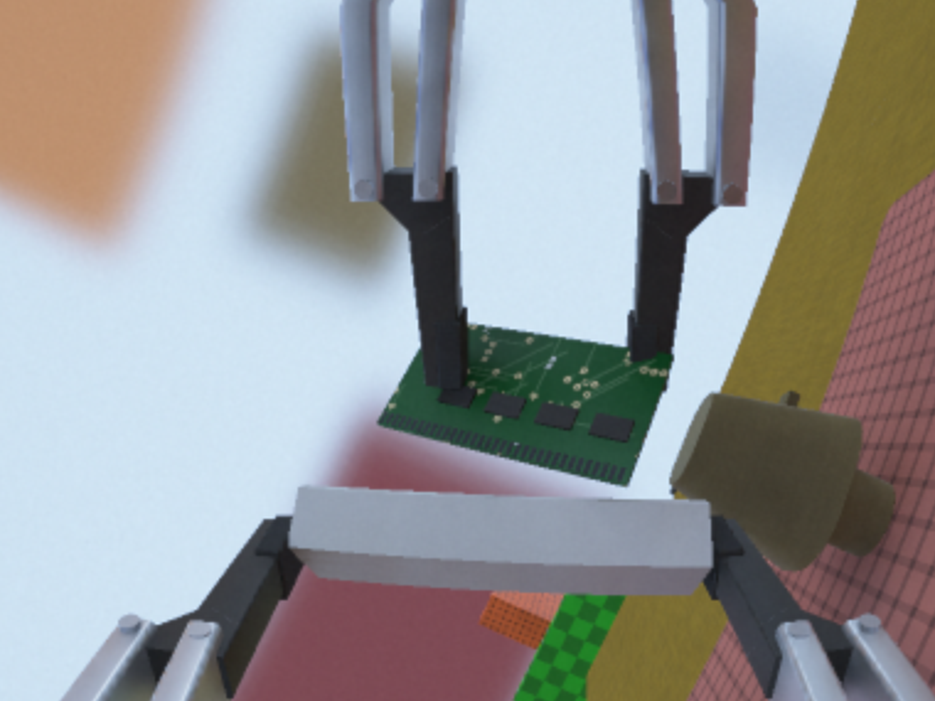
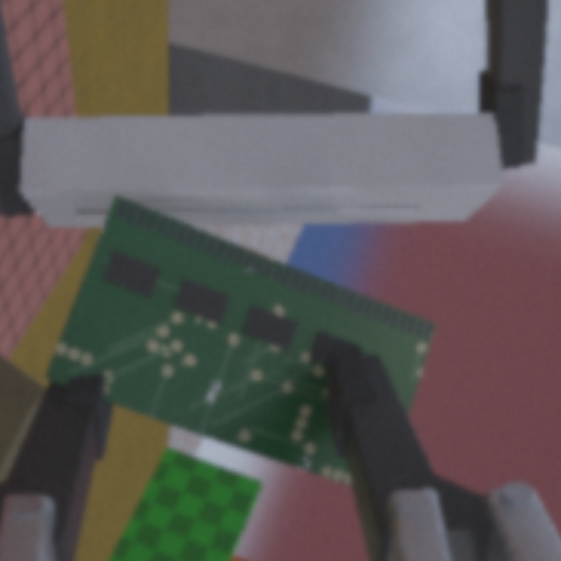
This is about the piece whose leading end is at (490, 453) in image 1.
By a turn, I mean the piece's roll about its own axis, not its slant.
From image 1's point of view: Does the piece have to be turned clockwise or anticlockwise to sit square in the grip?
Clockwise
